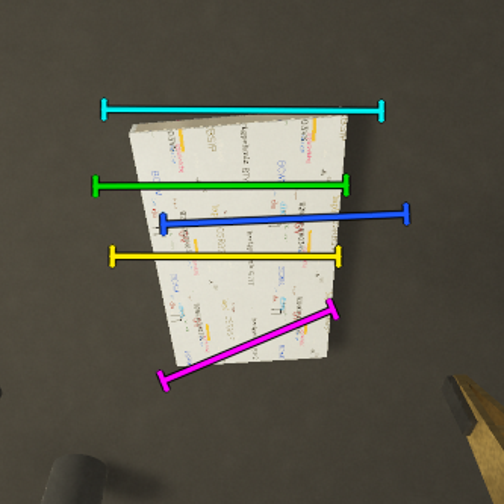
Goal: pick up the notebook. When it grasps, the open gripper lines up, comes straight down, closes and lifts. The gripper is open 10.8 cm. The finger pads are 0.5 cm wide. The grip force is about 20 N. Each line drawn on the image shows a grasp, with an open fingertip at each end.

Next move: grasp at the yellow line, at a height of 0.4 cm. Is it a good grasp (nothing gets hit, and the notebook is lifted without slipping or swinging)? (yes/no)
yes
